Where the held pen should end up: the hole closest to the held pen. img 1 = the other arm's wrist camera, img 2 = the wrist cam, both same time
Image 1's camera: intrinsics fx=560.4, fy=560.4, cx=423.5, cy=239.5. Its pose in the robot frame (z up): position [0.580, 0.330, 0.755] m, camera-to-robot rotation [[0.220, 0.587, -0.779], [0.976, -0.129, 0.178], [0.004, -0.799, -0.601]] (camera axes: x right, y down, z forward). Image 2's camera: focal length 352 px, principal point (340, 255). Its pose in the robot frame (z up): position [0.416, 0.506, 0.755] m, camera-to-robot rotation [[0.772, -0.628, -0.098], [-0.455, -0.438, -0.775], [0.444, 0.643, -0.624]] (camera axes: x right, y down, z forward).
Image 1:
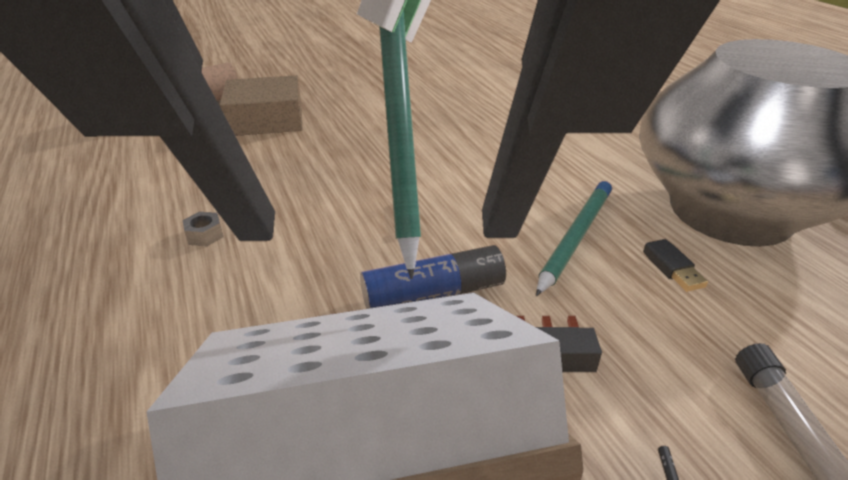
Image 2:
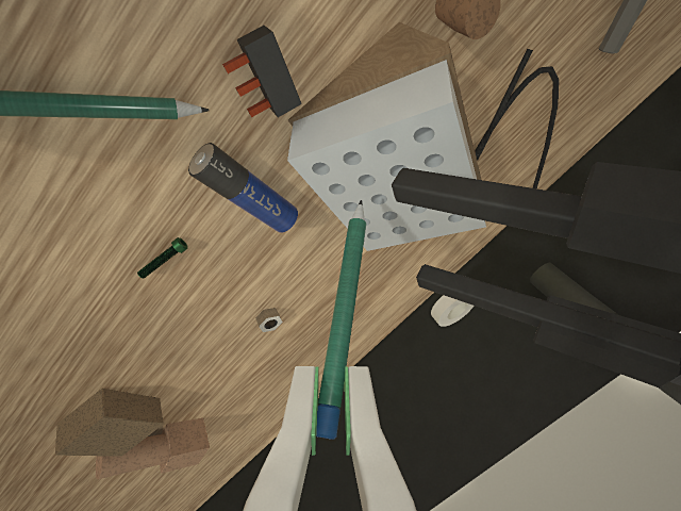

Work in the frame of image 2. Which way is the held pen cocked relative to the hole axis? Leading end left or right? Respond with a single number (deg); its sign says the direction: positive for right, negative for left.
+6.1
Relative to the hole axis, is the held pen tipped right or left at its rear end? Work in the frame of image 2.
left
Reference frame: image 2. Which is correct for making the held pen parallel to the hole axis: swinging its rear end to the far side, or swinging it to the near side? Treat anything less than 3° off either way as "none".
none
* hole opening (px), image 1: (413, 319)
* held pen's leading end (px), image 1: (411, 279)
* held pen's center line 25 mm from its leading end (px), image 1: (406, 212)
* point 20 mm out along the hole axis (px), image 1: (407, 266)
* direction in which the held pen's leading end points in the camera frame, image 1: [0.08, 1.00, -0.02]
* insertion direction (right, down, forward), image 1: [0.12, 0.99, 0.08]
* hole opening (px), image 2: (366, 180)
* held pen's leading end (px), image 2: (361, 200)
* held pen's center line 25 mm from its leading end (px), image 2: (355, 238)
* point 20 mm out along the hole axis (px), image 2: (366, 208)
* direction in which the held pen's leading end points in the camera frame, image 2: [0.15, -0.87, 0.47]
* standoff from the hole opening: 15 mm
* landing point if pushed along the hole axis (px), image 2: (361, 180)
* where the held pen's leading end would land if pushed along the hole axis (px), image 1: (416, 317)
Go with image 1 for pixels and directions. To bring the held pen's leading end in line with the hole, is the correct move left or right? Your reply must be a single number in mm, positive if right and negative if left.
-1
